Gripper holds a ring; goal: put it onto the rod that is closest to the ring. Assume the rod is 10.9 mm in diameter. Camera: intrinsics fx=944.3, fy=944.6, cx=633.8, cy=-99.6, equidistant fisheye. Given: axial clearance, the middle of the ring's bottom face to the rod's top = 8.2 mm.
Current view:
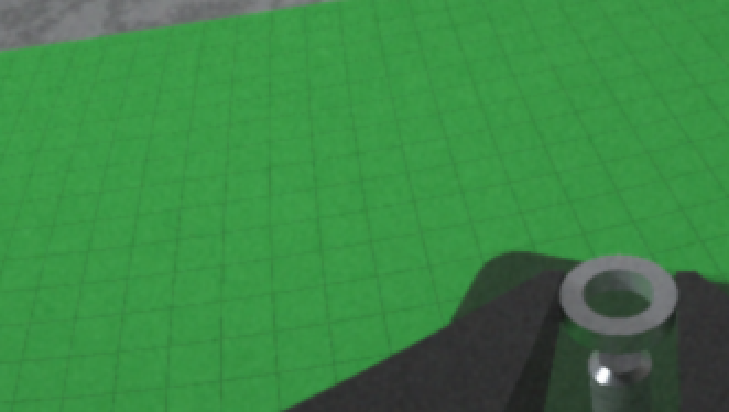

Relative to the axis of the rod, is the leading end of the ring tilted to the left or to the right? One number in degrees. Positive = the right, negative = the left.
-1.9
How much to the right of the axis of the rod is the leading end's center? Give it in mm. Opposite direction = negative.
0.2
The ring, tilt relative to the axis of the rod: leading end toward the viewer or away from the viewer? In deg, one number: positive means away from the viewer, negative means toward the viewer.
-1.2
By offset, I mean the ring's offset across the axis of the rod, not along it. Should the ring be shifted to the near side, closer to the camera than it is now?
Yes
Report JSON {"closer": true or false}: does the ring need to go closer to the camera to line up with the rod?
{"closer": true}
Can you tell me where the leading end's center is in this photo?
(618, 313)
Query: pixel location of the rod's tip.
(619, 356)
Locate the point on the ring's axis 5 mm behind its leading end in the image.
(618, 293)
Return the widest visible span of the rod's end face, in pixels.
43 px
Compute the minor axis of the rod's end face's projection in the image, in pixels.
32 px
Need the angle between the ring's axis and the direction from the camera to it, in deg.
44.1 degrees
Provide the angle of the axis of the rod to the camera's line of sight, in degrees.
40.3 degrees
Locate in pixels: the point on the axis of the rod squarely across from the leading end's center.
(618, 326)
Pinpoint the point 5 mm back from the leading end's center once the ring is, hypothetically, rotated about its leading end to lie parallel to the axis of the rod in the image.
(617, 293)
